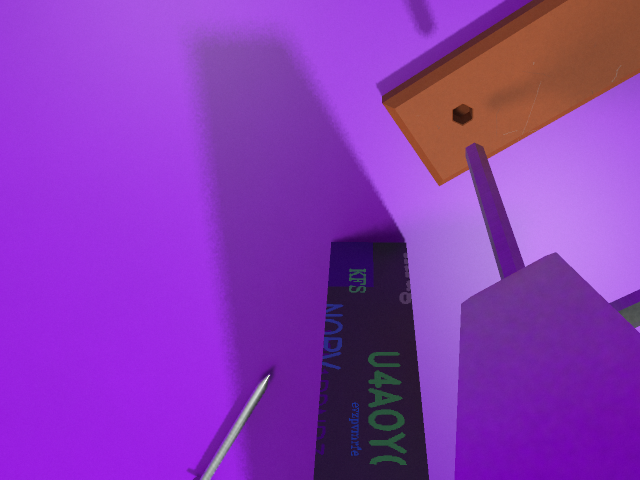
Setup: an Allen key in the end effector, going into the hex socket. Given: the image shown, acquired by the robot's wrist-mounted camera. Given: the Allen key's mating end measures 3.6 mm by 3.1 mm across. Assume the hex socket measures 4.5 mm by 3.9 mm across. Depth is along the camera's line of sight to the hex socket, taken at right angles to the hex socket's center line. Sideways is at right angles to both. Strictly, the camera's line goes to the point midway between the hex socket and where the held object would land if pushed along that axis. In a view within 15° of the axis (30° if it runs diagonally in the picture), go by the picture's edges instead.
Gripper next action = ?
It's lined up and straight, so push it straight in.
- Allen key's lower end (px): (474, 151)
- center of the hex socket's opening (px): (462, 114)
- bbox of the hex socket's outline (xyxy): [452, 104, 472, 124]
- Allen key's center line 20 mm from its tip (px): (491, 205)
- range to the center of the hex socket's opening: 14.5 cm
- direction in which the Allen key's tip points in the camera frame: [0.05, -0.53, 0.85]
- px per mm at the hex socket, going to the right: 5.1
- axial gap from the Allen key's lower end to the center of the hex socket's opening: 17.8 mm
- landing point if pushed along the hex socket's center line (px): (462, 113)
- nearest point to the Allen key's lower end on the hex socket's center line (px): (474, 151)
